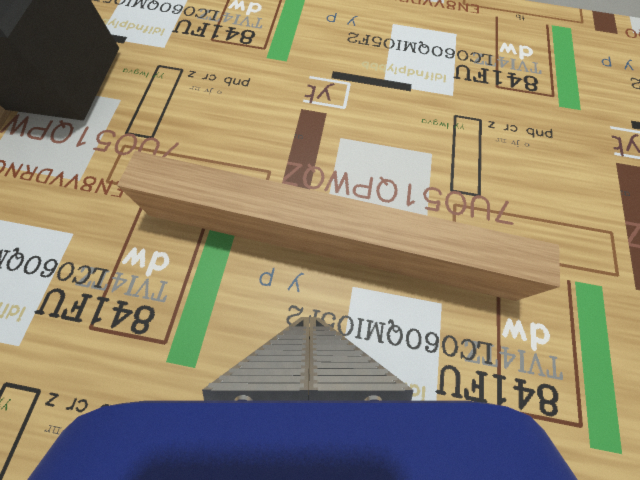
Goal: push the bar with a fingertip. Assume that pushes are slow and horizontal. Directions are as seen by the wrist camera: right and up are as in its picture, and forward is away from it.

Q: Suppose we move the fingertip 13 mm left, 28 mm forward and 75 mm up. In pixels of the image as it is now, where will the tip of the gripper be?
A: (285, 166)

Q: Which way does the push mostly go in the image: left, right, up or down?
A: up

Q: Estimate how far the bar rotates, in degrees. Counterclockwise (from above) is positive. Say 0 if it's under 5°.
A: -23
